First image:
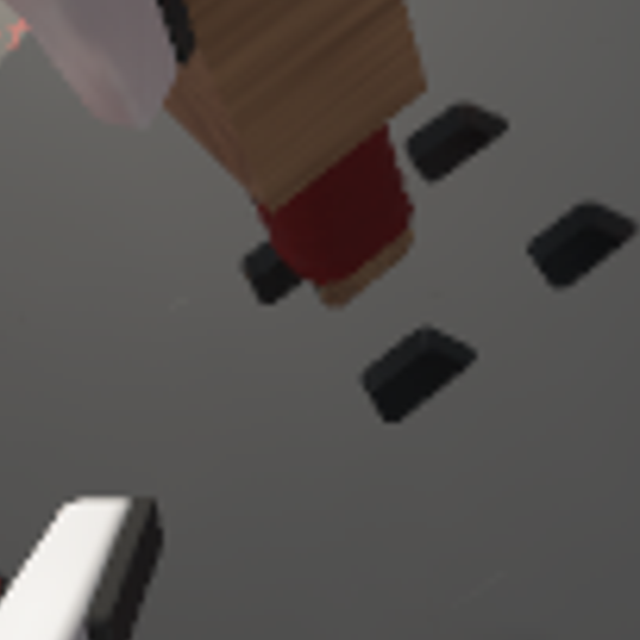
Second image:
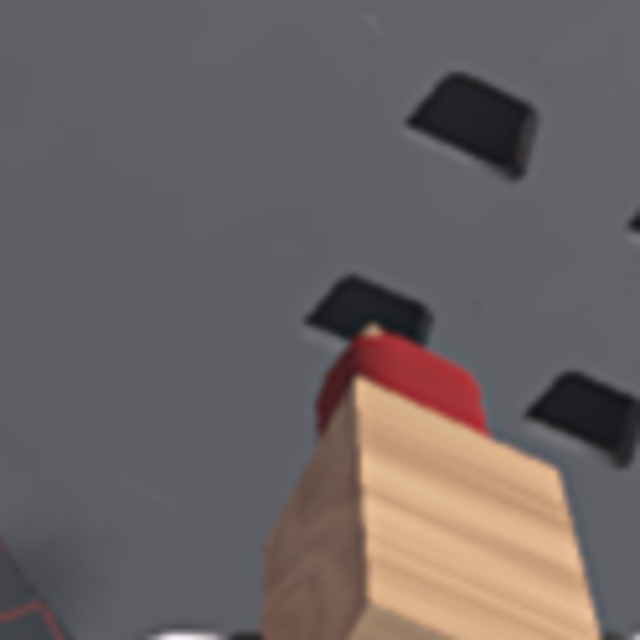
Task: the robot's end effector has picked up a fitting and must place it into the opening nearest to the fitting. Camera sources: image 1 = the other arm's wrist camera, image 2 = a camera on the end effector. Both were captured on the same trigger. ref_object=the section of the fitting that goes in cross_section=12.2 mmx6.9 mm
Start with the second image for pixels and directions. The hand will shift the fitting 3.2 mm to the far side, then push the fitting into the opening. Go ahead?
No. Tilt the fitting's back end 6 degrees right, pivoting on its tip. Then make that move, and push it straight in.
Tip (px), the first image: (358, 266)
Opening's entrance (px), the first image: (413, 370)
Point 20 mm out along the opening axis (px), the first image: (388, 269)
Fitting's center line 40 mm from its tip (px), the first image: (272, 40)
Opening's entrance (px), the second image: (373, 325)
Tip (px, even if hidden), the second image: (394, 367)
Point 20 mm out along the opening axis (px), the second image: (401, 397)
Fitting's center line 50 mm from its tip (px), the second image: (421, 619)
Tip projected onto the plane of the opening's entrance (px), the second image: (366, 296)
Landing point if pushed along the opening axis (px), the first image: (386, 367)
